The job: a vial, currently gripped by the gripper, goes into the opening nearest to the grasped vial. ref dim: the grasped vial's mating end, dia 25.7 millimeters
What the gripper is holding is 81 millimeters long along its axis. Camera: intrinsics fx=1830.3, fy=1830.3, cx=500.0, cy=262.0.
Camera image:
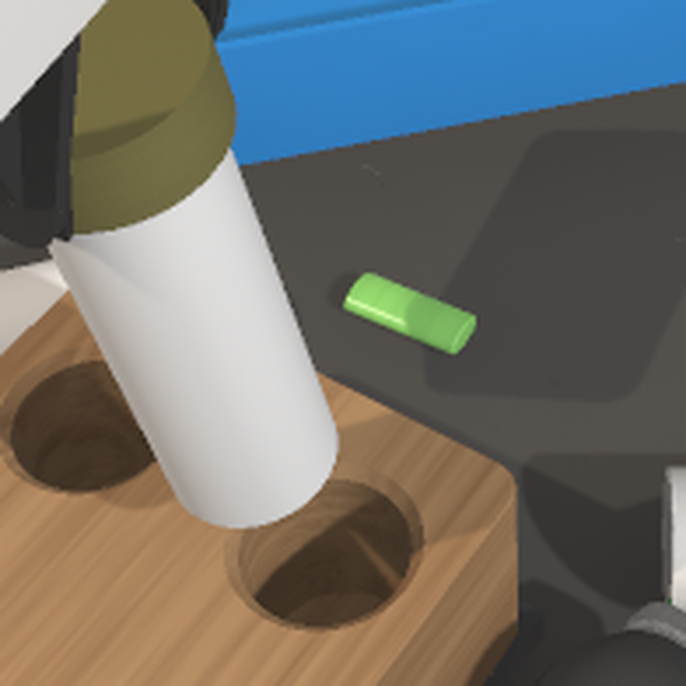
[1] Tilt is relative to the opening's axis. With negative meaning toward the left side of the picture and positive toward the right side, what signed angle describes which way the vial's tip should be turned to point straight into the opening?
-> -8°

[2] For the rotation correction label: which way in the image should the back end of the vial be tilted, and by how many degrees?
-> Right, 8°

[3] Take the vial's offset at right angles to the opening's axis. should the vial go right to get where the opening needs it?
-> yes

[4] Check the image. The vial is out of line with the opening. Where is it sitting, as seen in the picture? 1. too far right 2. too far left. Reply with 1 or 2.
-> 2

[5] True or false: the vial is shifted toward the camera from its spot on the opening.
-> False

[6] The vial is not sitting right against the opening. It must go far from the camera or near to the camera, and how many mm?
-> Near to the camera, by 6.6 mm.
